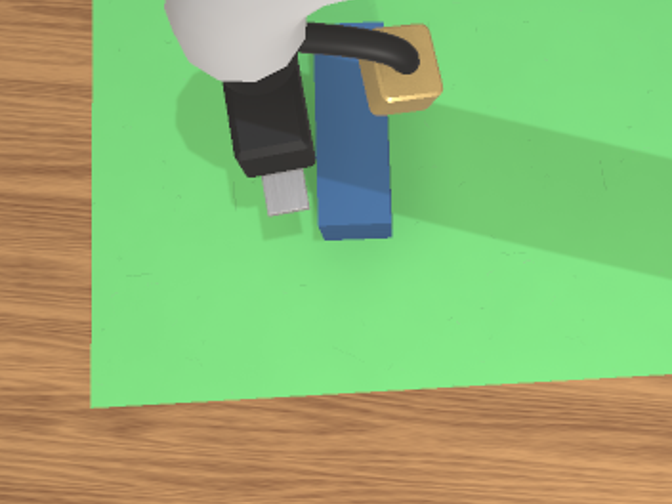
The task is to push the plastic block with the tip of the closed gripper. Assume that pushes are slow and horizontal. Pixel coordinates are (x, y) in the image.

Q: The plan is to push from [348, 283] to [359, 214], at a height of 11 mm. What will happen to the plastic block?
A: It slides along with almost no turn.
